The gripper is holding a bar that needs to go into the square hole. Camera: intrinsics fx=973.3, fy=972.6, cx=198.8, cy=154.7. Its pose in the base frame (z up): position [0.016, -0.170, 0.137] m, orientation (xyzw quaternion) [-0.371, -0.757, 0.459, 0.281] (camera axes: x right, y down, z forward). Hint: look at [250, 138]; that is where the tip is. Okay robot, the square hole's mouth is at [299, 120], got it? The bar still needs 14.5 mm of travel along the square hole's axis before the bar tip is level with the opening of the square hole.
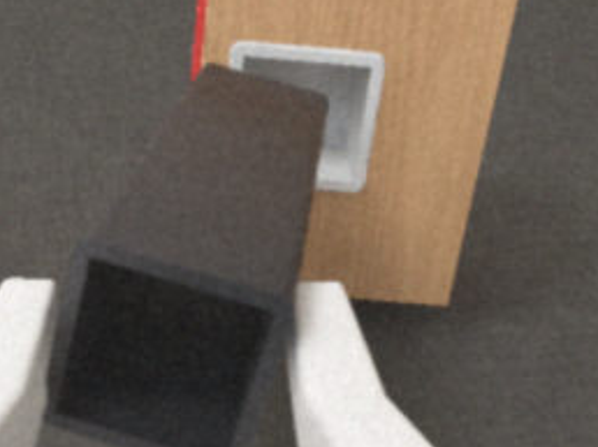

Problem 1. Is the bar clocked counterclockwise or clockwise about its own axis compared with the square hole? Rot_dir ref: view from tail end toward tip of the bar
Clockwise
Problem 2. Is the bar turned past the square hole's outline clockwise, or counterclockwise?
clockwise
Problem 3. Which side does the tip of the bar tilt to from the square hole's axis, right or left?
Right
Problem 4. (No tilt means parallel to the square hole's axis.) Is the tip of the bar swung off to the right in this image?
Yes.
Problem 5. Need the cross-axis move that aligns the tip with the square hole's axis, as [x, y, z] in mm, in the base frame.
[-6.9, 10.4, -0.4]
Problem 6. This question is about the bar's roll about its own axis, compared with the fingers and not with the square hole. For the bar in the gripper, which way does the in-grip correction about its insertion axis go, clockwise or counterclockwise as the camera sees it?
counterclockwise
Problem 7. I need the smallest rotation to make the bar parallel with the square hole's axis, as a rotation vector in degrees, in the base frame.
[-3, 4, 9]
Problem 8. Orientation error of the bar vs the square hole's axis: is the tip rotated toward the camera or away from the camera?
Away
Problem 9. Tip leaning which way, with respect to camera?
Away from the camera.
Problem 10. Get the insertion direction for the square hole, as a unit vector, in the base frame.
[-0.83, -0.55, 0.00]
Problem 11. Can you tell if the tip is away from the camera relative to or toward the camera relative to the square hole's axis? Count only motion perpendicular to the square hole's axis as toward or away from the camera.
Toward
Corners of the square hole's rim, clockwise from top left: [243, 55], [372, 66], [352, 182], [230, 171]
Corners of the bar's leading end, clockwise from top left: [203, 60], [332, 96], [296, 214], [173, 179]
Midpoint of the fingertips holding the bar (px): [172, 318]
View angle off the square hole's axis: 23°
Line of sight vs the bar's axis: 19°
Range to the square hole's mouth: 23.9 cm
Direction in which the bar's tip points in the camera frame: [0.17, -0.32, 0.93]
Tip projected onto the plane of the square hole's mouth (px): [248, 114]
